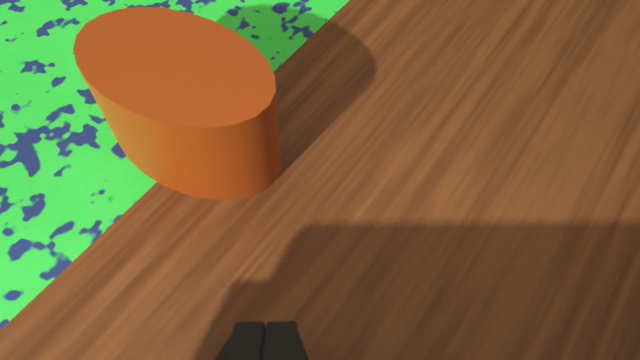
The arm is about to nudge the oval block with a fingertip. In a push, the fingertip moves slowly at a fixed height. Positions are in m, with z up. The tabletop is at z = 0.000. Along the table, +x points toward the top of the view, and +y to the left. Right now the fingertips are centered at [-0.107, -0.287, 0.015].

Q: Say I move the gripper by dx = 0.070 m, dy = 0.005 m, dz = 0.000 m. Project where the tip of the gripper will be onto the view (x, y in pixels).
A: [261, 117]

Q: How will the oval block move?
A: It slides, and turns counterclockwise by about 25° (seen from above).
